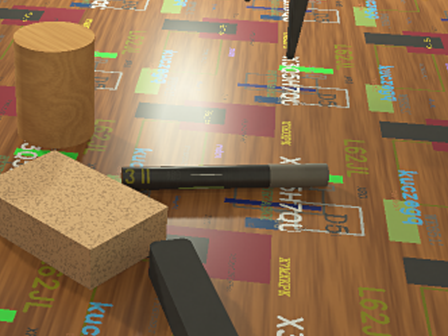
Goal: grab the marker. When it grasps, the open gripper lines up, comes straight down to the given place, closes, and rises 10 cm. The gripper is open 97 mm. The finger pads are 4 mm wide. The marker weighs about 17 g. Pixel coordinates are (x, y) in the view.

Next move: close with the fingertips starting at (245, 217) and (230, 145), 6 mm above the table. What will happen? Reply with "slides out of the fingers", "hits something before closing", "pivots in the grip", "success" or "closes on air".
success
